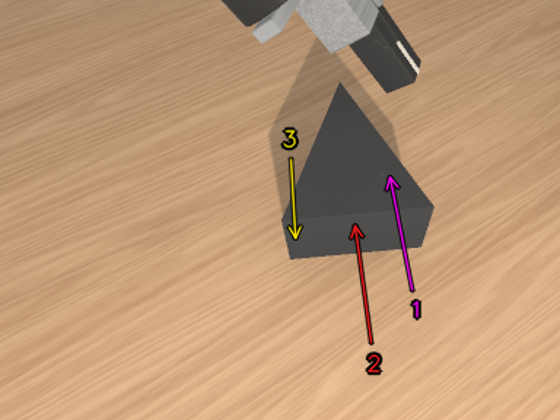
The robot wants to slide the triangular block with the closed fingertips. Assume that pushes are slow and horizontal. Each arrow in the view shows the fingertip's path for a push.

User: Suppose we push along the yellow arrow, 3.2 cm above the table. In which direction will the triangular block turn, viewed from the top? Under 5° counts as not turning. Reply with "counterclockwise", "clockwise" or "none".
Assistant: counterclockwise
